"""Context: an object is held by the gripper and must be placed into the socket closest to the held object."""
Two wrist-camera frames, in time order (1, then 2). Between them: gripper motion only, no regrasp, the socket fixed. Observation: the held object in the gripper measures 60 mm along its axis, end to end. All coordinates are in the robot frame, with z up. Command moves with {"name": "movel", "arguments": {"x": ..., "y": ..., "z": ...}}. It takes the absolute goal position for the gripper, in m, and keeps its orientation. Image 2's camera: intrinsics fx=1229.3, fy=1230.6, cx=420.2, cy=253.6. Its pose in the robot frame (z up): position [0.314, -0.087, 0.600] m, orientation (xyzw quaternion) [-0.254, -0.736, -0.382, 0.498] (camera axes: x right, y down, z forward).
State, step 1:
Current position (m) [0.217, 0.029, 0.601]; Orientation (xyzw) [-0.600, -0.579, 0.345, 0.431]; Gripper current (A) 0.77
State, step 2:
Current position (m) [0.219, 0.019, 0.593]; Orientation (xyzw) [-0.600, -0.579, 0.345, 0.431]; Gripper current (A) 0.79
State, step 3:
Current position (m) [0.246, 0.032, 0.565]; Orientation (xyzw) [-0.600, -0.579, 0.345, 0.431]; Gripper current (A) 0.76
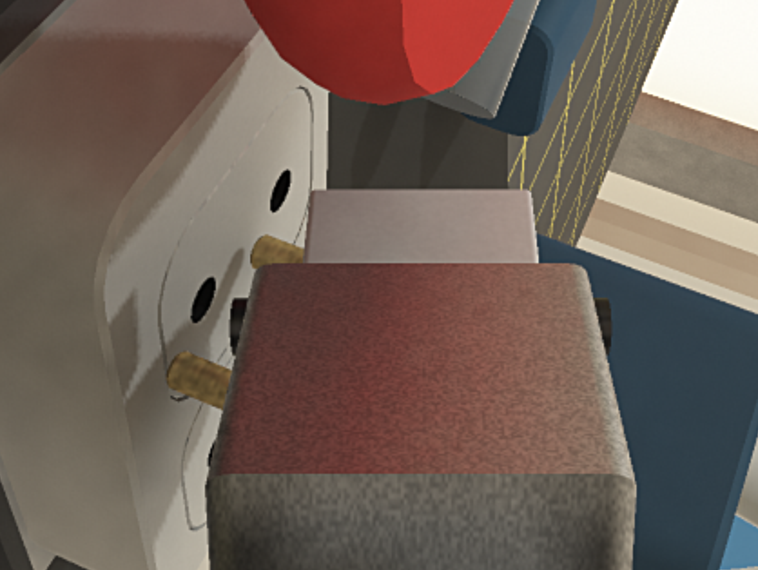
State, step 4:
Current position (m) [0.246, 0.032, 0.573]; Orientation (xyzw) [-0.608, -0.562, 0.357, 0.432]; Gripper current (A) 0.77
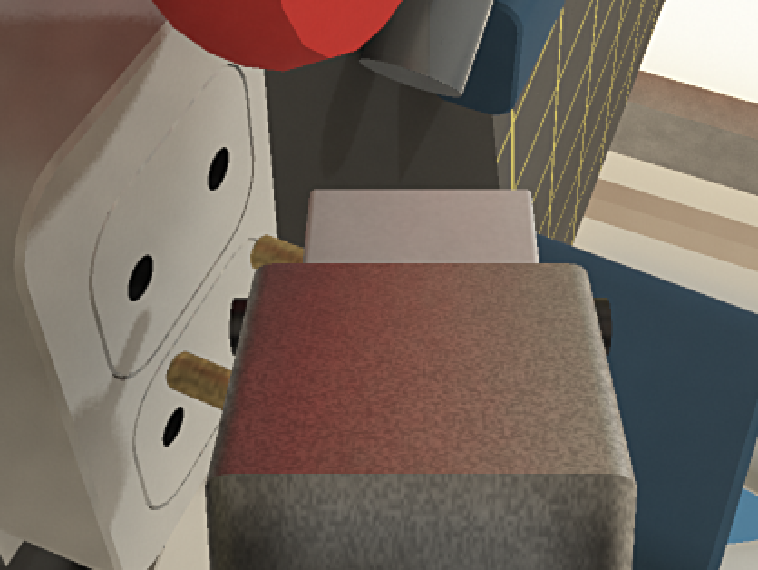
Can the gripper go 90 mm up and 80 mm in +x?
{"name": "movel", "arguments": {"x": 0.326, "y": 0.032, "z": 0.663}}
